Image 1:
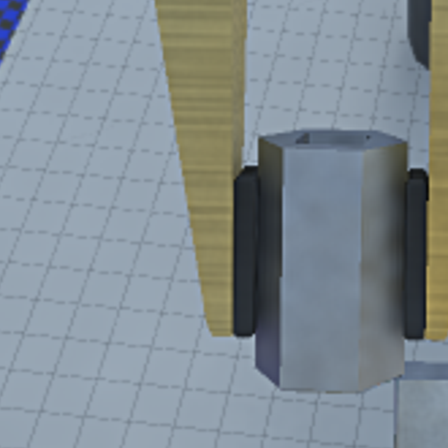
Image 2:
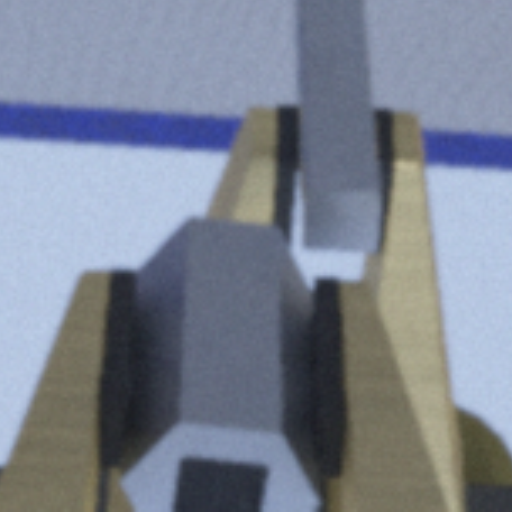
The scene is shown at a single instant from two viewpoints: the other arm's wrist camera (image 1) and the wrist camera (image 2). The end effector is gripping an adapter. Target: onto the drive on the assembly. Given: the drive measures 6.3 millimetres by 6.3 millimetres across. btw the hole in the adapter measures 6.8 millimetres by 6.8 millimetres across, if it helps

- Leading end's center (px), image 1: (329, 373)
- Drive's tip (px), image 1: (426, 370)
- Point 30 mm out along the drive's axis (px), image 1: (432, 78)
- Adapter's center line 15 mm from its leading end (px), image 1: (331, 222)
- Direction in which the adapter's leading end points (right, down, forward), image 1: [-0.02, 1.00, 0.05]
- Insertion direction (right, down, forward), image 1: [-0.02, 1.00, 0.05]
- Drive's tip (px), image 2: (341, 222)
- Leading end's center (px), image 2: (223, 278)
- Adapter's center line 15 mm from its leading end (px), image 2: (221, 410)
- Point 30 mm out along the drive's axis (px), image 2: (358, 503)
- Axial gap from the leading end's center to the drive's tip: 1.2 mm
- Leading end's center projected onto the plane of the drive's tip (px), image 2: (224, 268)
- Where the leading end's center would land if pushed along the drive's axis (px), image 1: (329, 385)
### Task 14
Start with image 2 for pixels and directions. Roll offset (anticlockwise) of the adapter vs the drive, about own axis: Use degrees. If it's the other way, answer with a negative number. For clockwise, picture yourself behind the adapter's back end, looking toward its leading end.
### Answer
-5
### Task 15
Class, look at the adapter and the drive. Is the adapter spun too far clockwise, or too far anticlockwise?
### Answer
clockwise
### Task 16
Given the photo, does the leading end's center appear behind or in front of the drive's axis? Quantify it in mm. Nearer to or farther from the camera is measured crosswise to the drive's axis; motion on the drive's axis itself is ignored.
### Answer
Behind, 4.9 mm
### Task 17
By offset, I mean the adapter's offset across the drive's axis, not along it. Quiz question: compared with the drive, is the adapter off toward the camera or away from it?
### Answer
Away from it
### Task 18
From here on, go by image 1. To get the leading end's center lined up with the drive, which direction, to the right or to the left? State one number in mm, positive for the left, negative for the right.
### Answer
-9.8
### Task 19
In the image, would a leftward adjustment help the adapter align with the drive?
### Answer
No
